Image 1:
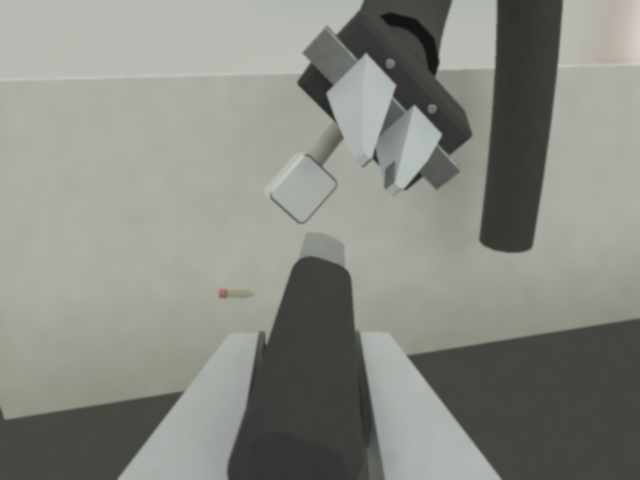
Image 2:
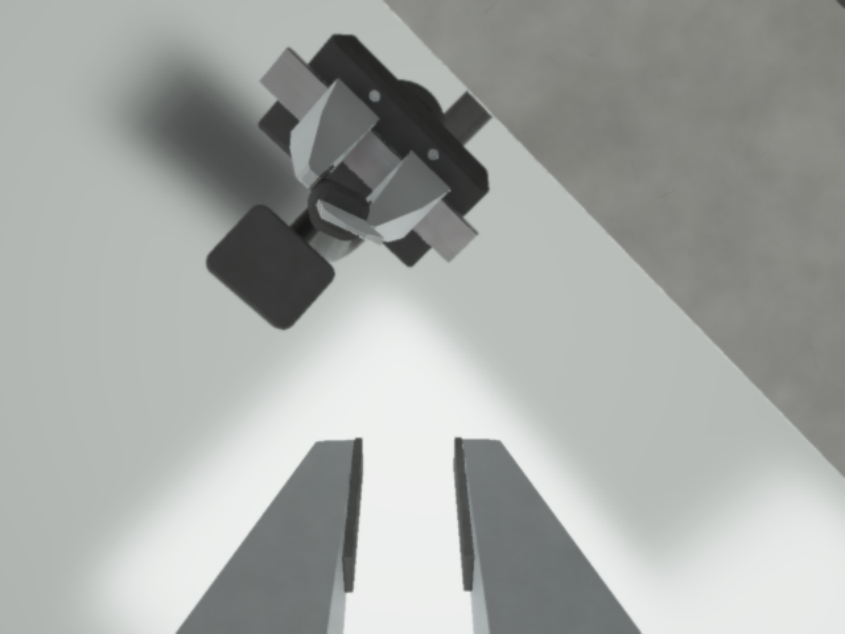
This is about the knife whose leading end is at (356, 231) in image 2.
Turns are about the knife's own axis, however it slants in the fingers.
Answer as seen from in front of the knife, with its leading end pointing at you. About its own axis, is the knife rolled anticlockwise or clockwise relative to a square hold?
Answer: anticlockwise
